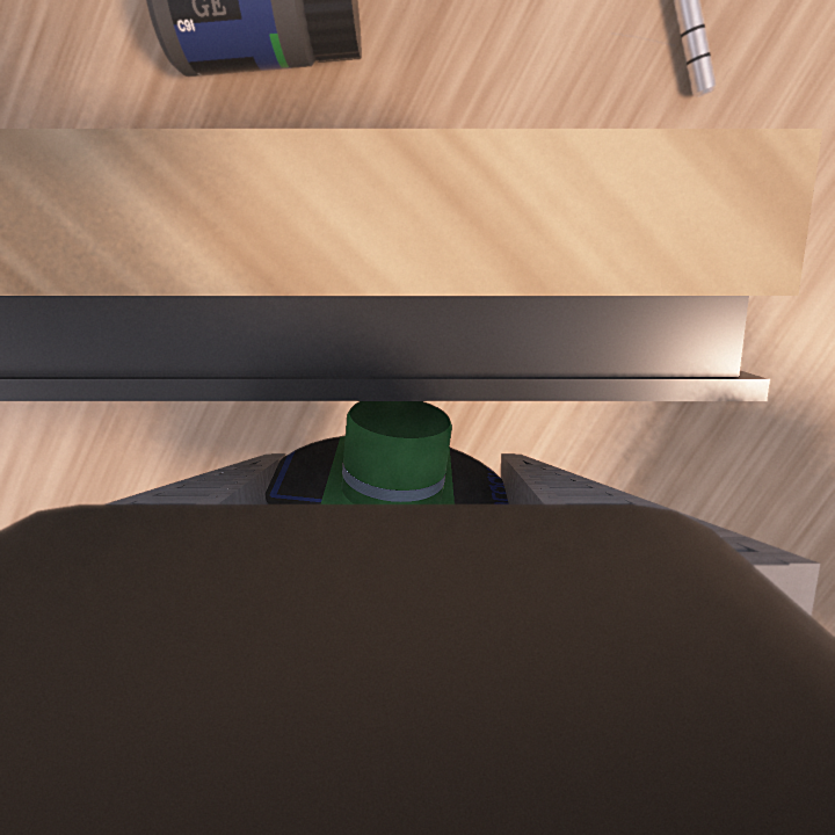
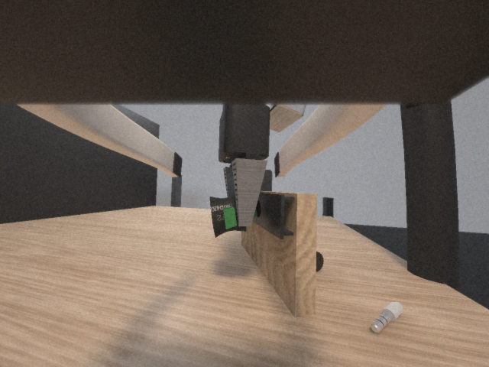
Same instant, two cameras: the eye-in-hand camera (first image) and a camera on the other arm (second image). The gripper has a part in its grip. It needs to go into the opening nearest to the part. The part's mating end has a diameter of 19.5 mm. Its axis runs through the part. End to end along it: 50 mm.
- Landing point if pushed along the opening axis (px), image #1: (400, 377)
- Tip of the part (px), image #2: (254, 209)
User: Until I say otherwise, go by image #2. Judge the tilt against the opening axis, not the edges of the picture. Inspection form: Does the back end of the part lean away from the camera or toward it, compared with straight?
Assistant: The back end leans 8° away from the camera.
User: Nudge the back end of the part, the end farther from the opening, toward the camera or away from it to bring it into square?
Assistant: Toward the camera
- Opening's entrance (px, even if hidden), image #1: (350, 377)
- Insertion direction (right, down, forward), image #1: [0.00, -0.97, -0.24]
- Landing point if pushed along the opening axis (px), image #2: (260, 209)
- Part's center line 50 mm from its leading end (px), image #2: (213, 216)
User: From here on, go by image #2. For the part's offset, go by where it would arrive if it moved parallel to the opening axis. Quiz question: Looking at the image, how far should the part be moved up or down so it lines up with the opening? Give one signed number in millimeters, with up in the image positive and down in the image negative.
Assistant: +1 mm
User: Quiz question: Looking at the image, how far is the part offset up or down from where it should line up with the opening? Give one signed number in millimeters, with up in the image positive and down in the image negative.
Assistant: -1 mm
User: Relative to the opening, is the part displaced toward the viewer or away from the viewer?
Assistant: Toward the viewer
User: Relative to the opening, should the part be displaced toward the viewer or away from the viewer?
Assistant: Away from the viewer
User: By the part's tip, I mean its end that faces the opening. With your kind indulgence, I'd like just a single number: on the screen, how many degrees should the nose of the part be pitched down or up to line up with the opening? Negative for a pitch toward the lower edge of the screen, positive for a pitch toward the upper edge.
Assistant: -9°
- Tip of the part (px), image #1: (400, 415)
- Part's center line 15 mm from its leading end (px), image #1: (392, 486)
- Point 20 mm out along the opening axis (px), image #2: (242, 208)
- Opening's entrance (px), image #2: (257, 208)
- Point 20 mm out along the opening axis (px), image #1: (353, 482)
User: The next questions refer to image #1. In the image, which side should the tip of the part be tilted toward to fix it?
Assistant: Left
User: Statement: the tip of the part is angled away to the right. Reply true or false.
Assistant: true
